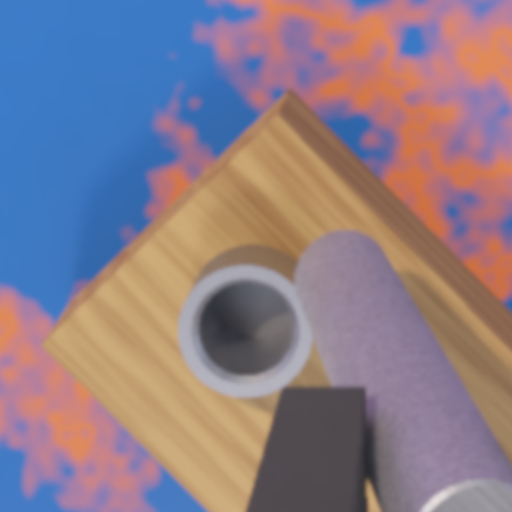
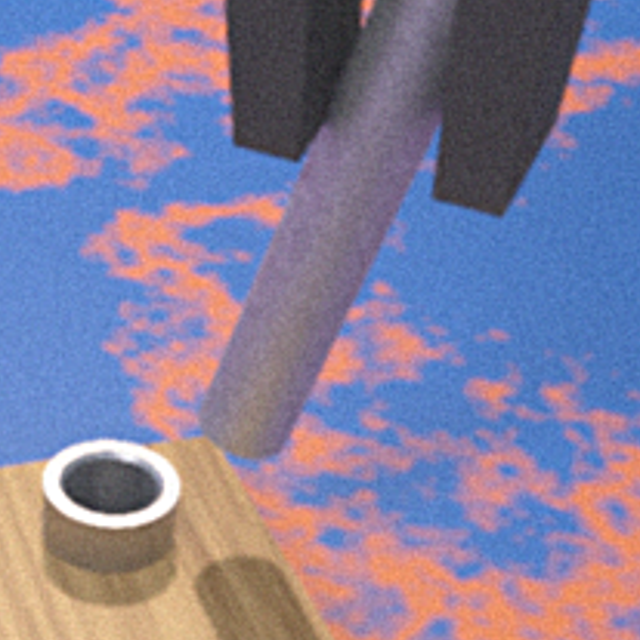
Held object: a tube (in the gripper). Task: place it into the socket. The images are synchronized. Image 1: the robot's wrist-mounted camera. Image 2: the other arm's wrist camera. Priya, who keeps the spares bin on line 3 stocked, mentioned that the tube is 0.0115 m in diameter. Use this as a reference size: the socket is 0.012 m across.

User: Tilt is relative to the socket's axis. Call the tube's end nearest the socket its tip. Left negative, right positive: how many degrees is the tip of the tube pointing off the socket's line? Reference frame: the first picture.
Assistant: -12°

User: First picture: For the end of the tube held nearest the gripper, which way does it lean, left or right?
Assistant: right

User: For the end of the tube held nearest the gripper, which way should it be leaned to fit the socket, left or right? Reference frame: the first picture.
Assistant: left

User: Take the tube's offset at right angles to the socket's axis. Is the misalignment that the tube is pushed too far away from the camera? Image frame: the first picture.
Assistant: No

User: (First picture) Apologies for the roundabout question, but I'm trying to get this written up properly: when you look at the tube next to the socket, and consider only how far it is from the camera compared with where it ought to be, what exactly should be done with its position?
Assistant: Move it farther from the camera

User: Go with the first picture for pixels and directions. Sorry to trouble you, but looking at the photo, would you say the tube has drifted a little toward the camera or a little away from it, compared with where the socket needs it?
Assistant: toward

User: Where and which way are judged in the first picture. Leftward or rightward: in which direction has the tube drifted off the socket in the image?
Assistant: Rightward

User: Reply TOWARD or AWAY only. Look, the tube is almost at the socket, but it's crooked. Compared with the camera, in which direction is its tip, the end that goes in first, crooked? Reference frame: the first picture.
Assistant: AWAY

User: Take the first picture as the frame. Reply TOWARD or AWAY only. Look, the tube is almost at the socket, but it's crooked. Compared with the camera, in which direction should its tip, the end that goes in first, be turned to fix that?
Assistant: TOWARD

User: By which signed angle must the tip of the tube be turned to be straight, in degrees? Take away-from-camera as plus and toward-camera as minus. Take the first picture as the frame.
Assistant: -4°
